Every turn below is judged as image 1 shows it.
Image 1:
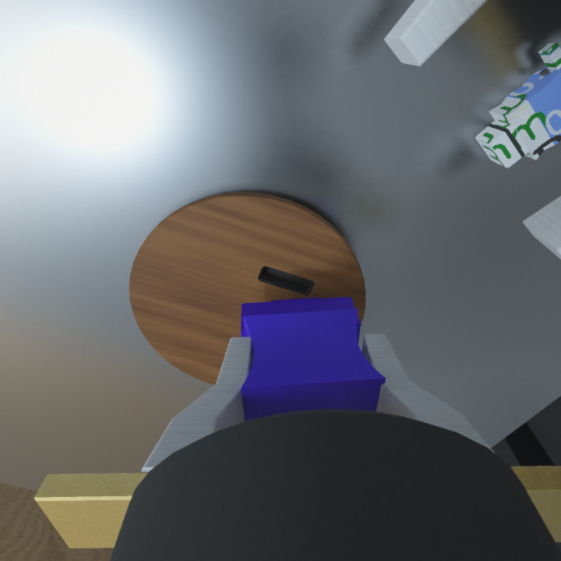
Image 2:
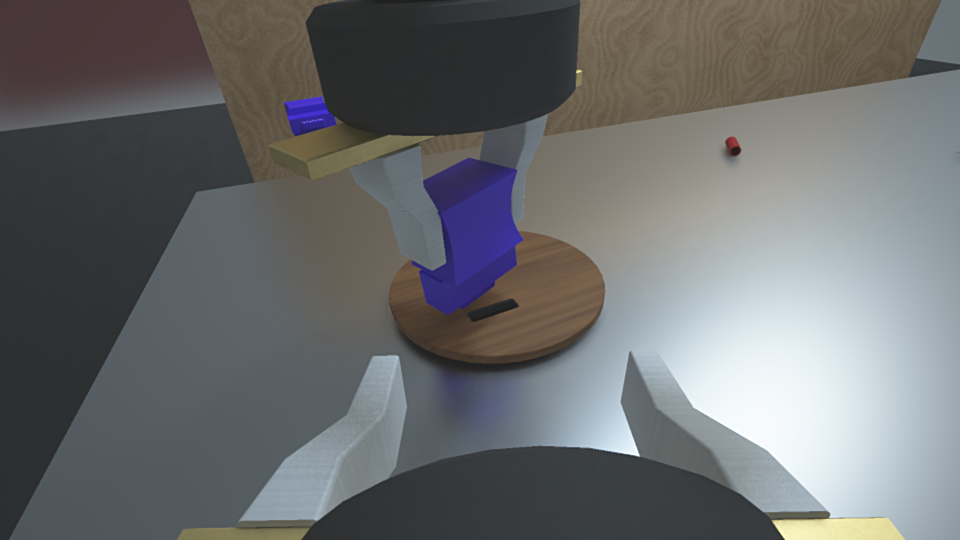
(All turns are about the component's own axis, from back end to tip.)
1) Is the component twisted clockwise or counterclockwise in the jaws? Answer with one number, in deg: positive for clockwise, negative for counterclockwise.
0
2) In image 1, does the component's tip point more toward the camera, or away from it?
away
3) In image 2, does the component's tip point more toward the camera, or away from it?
away
